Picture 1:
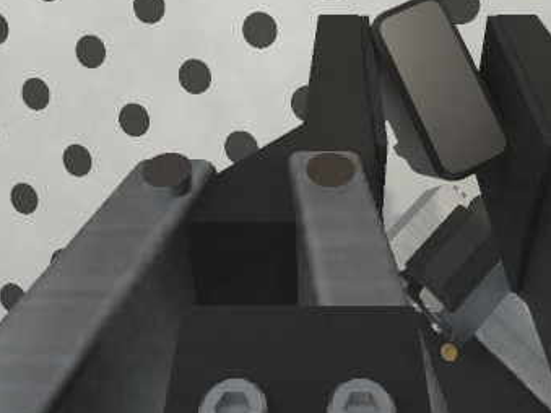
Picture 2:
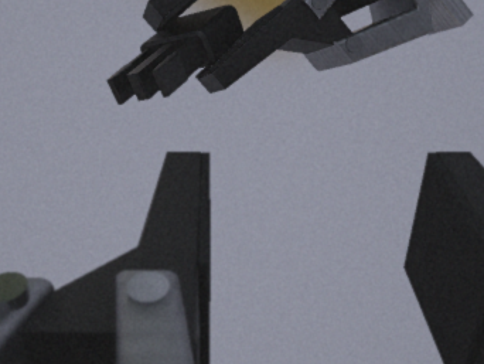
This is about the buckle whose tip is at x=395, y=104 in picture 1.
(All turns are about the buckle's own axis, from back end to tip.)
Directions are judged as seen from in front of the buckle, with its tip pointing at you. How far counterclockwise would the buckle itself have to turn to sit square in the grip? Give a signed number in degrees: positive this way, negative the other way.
24
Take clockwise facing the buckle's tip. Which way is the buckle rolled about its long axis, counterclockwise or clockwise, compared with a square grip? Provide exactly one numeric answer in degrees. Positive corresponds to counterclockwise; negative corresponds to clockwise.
-24
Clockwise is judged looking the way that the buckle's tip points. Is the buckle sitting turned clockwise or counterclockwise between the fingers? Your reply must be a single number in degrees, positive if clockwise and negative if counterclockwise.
-24
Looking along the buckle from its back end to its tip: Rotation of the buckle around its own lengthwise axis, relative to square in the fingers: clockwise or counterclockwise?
Counterclockwise
